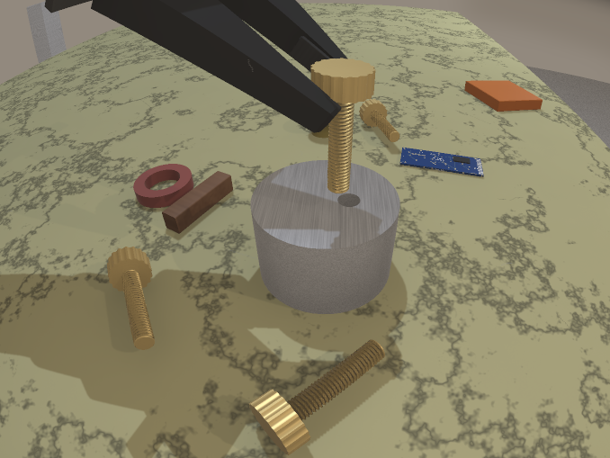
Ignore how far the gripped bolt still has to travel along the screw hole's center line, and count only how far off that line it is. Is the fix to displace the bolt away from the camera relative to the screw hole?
Yes

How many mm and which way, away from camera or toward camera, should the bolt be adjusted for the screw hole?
4.6 mm away from the camera.

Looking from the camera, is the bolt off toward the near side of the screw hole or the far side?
Near side

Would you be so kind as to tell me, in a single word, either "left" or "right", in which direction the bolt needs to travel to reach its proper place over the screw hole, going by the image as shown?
right

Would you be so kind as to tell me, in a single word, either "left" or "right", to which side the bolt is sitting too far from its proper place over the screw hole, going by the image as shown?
left

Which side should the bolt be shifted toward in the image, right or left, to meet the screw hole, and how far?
Right, 5.0 mm

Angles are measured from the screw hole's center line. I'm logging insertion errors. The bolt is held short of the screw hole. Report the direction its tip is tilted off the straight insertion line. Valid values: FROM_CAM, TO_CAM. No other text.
FROM_CAM

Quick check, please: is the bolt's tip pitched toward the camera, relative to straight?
No

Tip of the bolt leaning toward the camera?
No
